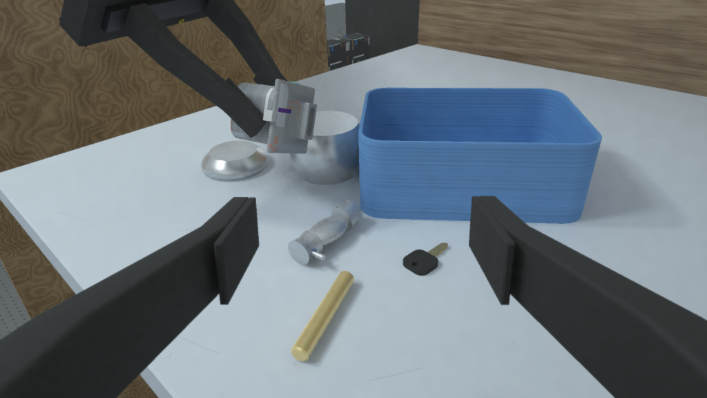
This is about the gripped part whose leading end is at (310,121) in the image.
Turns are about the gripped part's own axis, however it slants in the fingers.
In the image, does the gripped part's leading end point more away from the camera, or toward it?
toward
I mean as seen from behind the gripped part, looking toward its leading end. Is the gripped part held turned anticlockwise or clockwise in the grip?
anticlockwise
